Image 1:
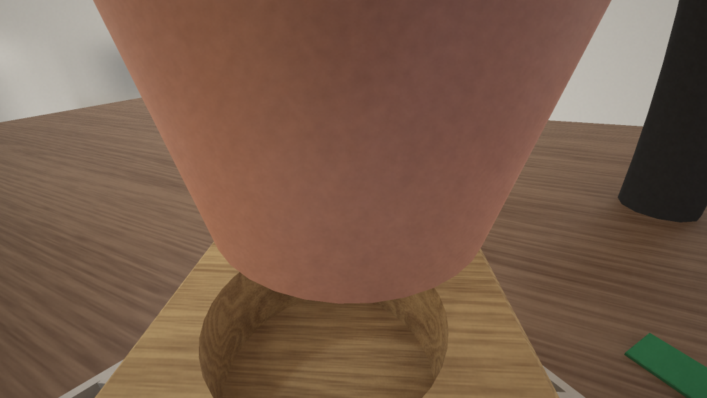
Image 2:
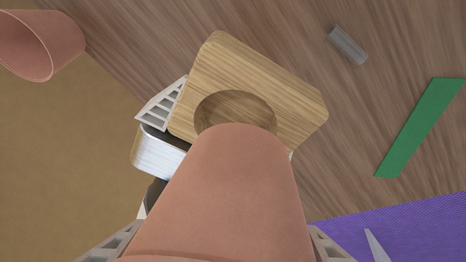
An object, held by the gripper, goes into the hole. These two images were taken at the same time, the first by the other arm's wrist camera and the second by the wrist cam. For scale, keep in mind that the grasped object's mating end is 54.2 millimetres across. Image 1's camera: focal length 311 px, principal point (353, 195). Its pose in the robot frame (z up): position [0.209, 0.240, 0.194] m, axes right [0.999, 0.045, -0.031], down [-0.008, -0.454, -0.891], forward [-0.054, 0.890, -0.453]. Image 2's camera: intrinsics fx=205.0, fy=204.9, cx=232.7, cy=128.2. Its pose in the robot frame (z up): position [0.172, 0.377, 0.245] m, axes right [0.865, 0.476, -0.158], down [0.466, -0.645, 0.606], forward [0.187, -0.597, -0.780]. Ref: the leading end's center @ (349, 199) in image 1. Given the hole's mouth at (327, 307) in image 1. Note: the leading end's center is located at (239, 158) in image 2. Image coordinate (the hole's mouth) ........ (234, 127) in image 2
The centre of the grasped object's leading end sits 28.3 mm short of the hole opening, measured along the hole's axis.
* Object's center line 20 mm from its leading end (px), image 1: (350, 103)
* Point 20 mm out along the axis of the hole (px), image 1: (323, 239)
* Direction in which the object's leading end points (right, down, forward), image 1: [-0.02, 0.86, 0.52]
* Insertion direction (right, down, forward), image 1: [0.00, 0.89, 0.45]
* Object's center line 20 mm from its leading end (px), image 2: (234, 189)
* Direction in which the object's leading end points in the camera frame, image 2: [0.15, -0.67, 0.73]
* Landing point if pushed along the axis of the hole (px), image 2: (243, 128)
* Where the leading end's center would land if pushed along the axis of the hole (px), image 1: (350, 298)
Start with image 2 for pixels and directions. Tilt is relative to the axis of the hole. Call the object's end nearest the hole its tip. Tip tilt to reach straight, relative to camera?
4.2° away from the camera.
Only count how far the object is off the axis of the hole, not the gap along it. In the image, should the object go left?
Yes
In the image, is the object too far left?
No
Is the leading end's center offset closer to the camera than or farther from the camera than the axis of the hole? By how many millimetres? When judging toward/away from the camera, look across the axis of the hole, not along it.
1 mm closer
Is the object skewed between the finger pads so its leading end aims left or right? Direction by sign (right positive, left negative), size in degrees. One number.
+6.1
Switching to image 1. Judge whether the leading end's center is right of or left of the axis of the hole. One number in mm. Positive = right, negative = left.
+6
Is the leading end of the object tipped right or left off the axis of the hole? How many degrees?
0.7 deg left
